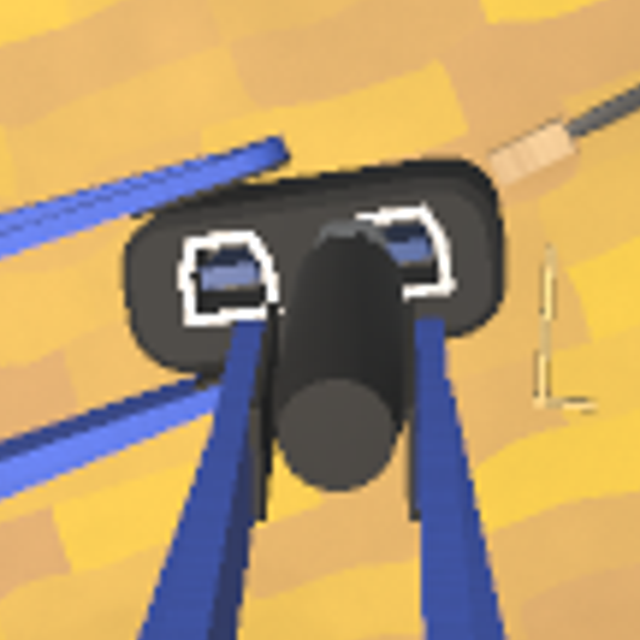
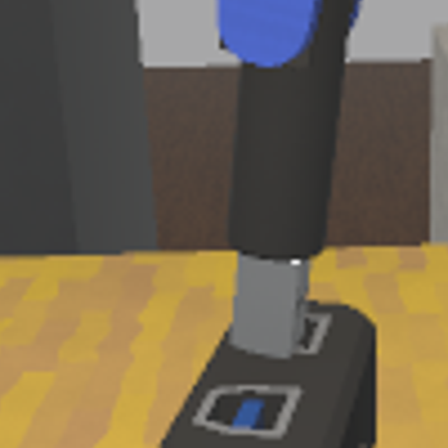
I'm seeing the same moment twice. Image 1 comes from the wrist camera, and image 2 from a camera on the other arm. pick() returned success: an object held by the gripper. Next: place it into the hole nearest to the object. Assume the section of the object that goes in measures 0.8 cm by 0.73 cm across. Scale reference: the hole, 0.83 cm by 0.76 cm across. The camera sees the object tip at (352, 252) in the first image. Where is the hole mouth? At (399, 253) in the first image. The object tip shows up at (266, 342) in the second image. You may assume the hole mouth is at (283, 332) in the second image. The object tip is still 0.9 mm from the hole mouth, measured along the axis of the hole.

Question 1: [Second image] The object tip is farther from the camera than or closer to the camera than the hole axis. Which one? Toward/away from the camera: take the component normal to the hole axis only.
Closer
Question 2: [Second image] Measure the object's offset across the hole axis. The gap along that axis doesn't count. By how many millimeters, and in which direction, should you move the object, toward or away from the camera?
5 mm away from the camera
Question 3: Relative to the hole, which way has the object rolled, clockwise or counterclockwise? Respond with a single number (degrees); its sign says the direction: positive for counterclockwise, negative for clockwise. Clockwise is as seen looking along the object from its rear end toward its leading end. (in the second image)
-1.2
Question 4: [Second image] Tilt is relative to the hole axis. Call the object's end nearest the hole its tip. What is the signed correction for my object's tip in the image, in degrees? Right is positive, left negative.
6.9°
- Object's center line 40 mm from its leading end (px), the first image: (340, 391)
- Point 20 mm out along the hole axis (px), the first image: (384, 294)
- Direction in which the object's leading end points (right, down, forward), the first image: [0.01, -0.19, 0.98]
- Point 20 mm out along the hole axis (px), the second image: (279, 174)
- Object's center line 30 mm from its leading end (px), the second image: (290, 89)
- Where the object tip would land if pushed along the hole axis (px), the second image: (266, 349)
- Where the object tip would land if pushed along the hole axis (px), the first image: (353, 250)
